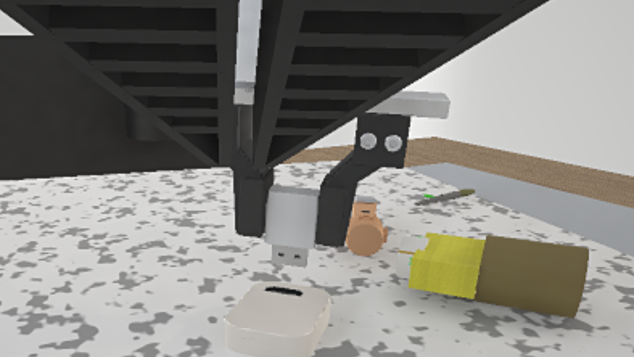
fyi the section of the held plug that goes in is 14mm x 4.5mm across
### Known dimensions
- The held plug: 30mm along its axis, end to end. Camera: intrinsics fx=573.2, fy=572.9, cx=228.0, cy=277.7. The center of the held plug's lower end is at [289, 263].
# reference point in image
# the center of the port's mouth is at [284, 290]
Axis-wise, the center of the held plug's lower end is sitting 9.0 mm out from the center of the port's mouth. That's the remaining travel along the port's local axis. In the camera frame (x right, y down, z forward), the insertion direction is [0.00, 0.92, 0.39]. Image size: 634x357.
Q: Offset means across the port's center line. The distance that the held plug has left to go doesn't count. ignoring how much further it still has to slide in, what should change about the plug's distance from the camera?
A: make it closer
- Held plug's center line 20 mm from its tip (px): [293, 215]
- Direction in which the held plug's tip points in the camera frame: [-0.03, 0.91, 0.41]
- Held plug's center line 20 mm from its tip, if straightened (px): [291, 215]
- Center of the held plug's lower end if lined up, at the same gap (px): [285, 269]
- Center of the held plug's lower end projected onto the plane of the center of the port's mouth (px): [288, 284]
